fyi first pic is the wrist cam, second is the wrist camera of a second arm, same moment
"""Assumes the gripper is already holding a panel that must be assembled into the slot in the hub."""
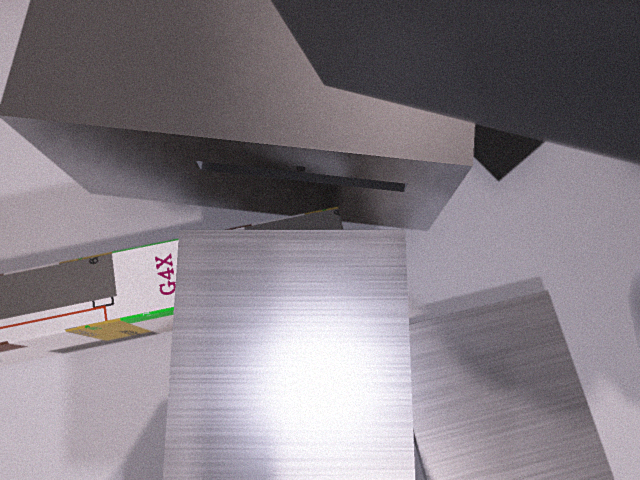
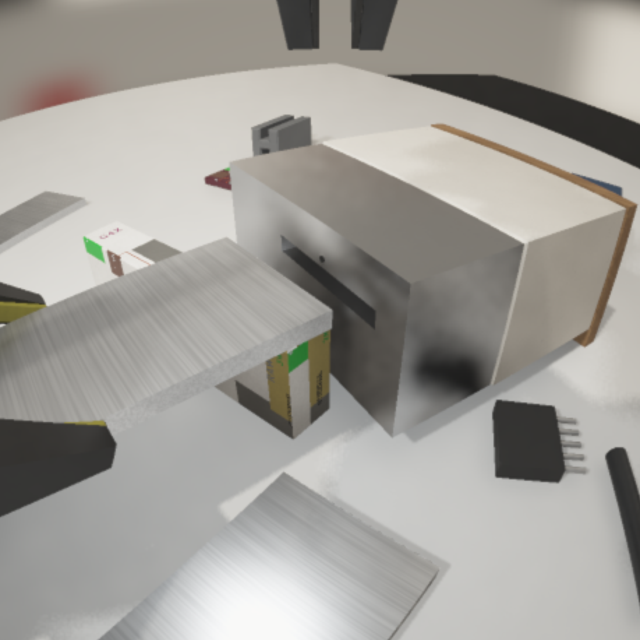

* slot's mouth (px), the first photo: [301, 176]
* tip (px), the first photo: [292, 232]
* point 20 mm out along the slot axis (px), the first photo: [290, 259]
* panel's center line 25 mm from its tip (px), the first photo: [291, 347]
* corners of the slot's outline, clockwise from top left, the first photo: [195, 160], [408, 183], [404, 192], [201, 170]
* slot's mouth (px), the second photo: [322, 276]
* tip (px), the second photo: [273, 276]
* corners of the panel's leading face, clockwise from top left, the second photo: [227, 236], [332, 309], [332, 328], [229, 252]
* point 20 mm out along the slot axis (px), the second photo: [258, 297]
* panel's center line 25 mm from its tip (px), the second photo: [188, 311]
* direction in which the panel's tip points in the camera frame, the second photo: [0.78, -0.39, 0.49]
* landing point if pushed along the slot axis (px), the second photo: [322, 261]
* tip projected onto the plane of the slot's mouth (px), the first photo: [301, 168]
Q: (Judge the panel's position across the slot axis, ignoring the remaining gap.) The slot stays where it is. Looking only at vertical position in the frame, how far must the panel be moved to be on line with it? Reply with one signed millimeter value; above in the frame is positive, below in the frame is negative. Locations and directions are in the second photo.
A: -4.0 mm
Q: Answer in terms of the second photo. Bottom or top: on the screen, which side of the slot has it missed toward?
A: top
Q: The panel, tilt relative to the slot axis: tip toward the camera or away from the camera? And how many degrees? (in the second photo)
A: 5 degrees away
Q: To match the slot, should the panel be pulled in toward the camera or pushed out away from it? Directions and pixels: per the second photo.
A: Pushed out
